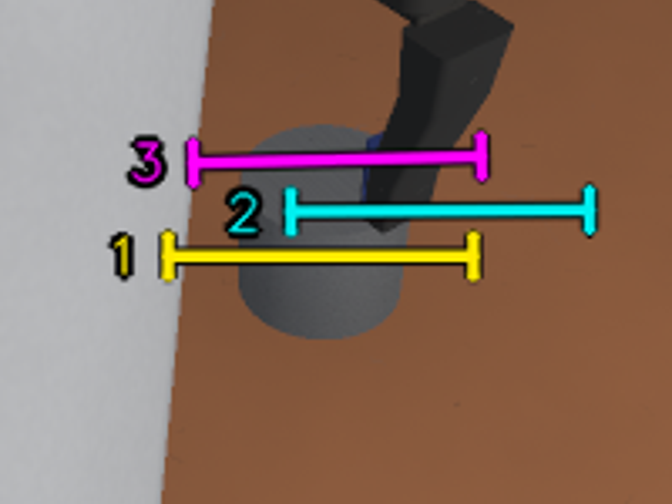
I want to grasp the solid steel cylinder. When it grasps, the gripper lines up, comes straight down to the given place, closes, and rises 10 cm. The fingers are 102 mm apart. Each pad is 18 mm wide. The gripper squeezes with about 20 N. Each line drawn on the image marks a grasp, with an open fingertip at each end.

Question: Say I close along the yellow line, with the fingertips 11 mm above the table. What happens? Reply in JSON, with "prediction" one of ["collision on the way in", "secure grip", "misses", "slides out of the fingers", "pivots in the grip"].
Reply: {"prediction": "secure grip"}
